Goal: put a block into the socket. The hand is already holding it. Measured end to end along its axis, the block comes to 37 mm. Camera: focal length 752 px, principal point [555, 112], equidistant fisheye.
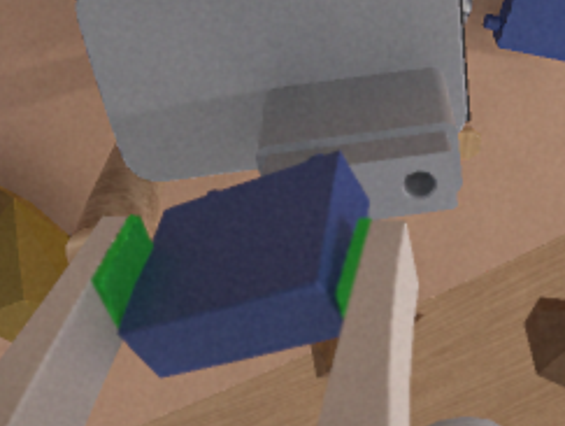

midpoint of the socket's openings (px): [361, 193]
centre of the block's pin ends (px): [269, 182]
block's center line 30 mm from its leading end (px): [237, 302]
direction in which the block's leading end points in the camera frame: [-0.12, -0.55, 0.83]
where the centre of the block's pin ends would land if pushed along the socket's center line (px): [270, 174]
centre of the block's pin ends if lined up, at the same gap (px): [362, 201]
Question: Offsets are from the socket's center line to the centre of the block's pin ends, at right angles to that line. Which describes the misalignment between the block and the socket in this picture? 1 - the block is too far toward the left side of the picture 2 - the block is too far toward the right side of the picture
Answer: 1
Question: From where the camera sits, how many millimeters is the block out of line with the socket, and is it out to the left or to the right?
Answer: 17.8 mm, to the left
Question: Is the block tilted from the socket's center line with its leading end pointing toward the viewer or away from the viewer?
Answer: toward
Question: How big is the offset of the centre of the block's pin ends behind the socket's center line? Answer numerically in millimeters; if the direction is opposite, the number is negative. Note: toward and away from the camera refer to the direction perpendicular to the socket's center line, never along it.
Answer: -3.6
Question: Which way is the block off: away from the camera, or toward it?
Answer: toward
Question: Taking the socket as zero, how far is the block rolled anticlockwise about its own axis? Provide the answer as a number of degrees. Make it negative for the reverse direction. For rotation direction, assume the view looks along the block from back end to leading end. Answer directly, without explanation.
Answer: 17
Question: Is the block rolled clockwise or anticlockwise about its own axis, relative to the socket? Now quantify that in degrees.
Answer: anticlockwise, 17°
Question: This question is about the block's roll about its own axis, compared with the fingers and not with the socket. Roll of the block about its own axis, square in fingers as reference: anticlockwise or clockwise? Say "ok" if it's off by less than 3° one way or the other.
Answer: anticlockwise
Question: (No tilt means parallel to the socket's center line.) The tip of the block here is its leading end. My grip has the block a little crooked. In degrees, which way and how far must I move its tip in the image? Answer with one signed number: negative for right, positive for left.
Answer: 7°
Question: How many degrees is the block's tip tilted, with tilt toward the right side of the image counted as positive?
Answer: 7°
